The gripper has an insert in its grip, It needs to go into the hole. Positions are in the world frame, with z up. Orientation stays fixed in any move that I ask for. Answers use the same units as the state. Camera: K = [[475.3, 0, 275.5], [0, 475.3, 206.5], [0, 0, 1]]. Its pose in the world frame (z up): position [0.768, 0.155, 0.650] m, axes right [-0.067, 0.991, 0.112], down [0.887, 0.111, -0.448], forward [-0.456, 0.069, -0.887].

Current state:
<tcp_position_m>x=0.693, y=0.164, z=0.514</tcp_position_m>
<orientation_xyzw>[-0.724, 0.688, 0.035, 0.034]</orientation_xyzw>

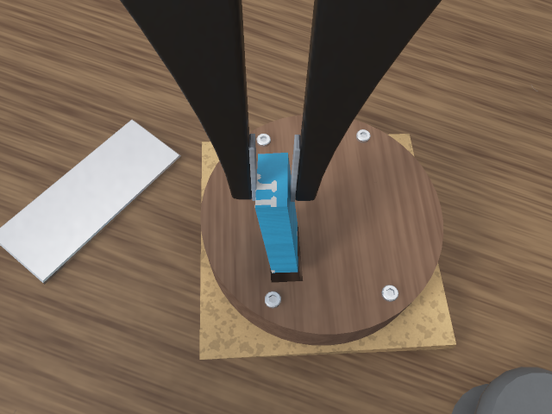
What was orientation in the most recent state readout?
[-0.724, 0.688, 0.035, 0.034]
